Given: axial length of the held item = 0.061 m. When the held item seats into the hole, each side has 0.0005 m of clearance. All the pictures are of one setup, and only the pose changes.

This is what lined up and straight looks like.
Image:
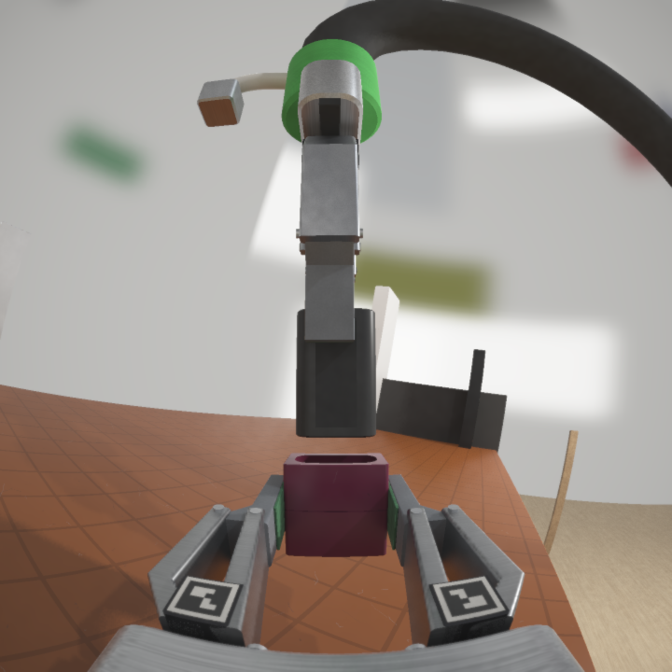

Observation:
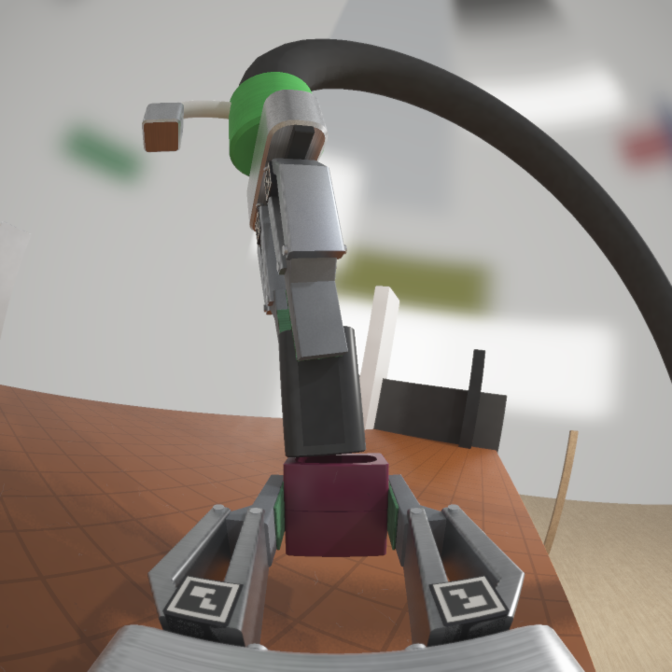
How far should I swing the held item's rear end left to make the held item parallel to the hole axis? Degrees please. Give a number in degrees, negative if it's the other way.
-4.7

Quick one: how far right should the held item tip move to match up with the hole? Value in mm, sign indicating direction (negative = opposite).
5.0

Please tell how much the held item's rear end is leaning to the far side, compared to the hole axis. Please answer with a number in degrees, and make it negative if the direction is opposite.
6.6

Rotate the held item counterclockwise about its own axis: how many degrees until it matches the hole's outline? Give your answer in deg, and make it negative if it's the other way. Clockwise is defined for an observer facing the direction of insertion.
-0.7
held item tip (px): [325, 454]
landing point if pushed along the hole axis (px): [325, 459]
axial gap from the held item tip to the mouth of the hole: 2.8 mm

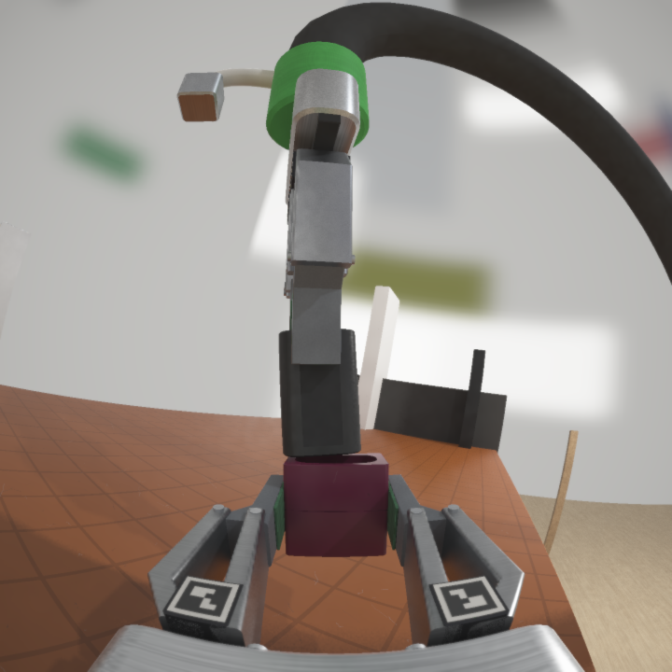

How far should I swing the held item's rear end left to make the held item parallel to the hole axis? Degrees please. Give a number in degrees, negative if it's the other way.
-2.7

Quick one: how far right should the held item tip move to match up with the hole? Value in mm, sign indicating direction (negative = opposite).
6.9

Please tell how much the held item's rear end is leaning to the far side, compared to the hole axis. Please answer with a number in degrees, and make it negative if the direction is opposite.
0.2

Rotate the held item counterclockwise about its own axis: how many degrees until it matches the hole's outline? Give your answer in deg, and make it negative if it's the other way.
-7.4
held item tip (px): [322, 452]
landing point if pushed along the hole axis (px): [322, 457]
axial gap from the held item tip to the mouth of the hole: 2.3 mm

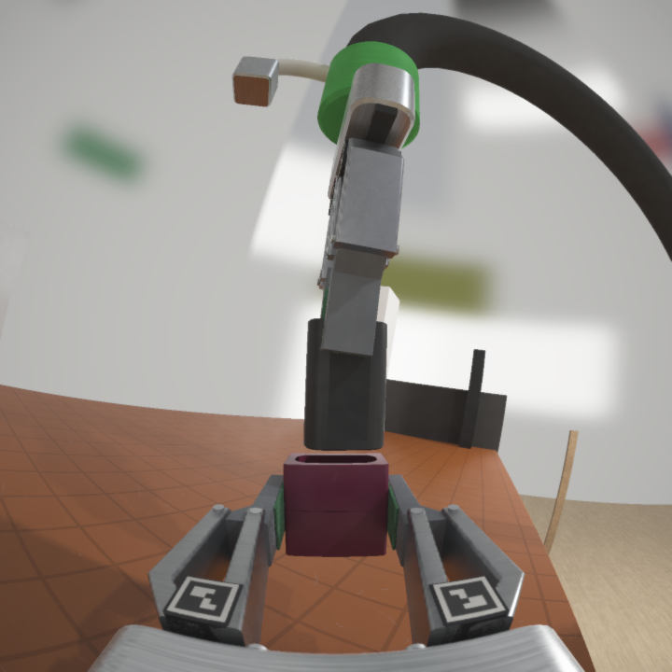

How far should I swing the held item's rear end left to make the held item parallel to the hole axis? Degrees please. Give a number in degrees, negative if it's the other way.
2.0

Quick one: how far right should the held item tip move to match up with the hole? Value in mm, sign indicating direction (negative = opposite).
-3.6

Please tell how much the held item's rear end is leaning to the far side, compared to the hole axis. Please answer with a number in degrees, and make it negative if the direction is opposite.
-3.2

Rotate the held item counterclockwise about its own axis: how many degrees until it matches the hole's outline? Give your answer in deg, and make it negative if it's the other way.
-8.8
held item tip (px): [343, 446]
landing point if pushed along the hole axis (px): [343, 458]
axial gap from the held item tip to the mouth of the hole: 6.3 mm

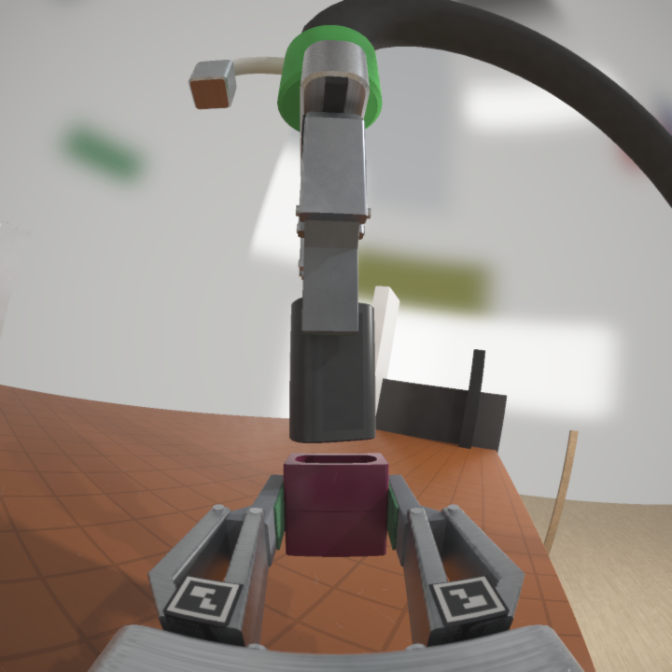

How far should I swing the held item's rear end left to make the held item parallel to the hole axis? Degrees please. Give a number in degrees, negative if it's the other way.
0.0

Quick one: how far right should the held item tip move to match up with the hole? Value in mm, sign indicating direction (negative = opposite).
1.2

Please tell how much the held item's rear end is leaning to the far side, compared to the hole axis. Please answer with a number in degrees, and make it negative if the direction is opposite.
0.9

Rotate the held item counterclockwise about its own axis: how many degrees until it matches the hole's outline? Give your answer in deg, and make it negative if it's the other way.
-26.3
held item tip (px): [333, 439]
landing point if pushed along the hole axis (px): [333, 465]
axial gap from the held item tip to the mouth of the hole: 12.0 mm

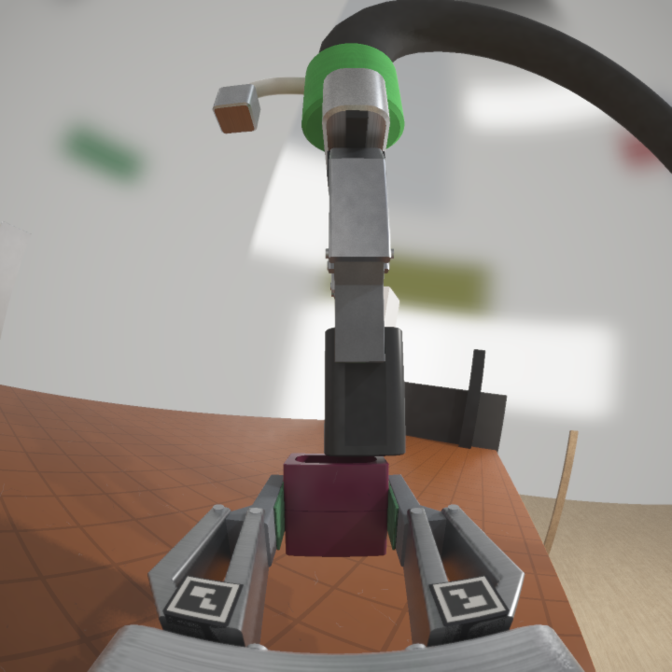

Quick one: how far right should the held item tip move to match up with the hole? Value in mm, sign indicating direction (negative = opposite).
-13.8

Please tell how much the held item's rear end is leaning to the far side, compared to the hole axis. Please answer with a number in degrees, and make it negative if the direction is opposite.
4.6

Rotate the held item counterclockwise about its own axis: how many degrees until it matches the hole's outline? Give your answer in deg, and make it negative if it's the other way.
1.6
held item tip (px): [364, 454]
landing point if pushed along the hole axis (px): [364, 459]
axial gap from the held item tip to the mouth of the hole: 2.7 mm

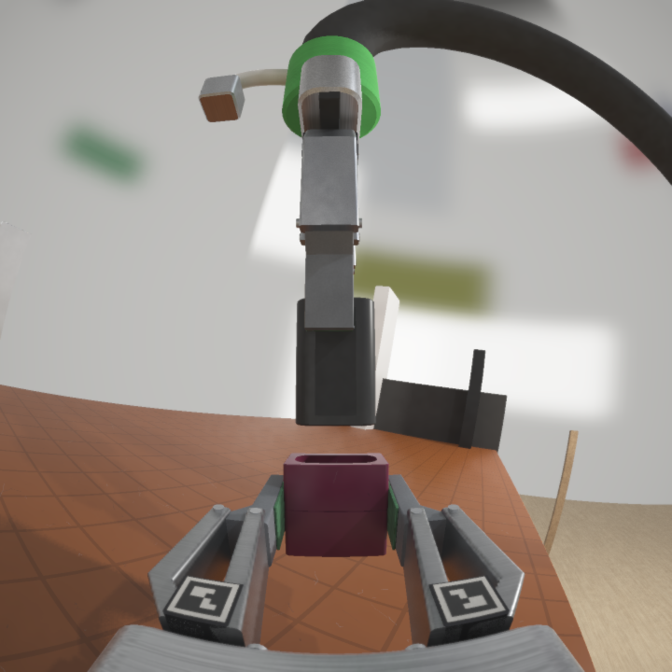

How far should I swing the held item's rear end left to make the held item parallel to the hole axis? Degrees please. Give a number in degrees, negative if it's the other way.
0.0

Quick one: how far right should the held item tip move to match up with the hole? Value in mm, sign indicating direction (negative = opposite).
0.2

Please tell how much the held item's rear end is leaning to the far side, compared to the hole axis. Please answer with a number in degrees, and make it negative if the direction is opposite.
0.1

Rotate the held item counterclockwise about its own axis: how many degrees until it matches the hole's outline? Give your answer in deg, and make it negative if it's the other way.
0.0
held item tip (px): [335, 424]
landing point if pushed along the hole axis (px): [335, 458]
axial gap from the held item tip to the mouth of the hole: 17.2 mm

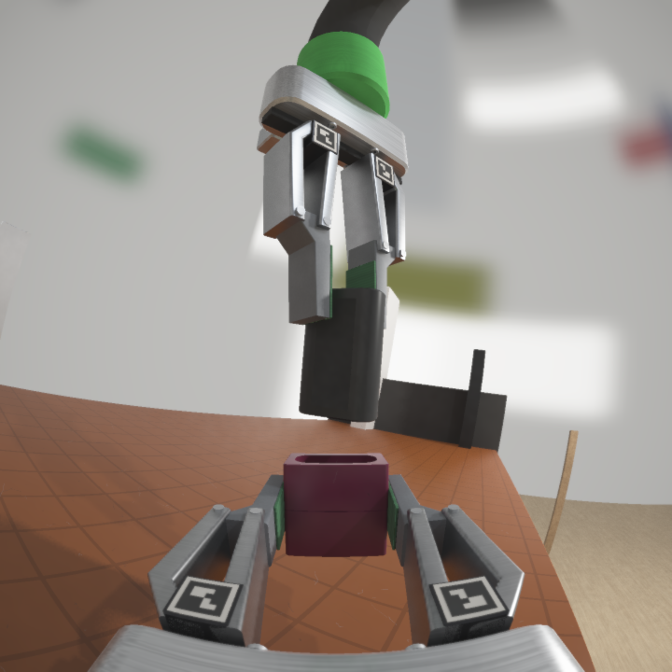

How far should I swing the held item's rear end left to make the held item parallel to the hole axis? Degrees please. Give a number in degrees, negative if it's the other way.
4.4

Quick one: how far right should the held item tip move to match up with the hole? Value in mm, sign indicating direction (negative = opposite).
-0.4

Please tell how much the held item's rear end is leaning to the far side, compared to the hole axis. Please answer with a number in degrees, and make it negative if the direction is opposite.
-4.3

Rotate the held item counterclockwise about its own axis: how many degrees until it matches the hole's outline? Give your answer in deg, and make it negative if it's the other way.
24.7
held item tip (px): [337, 416]
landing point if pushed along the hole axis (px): [337, 458]
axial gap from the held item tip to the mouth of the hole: 21.2 mm
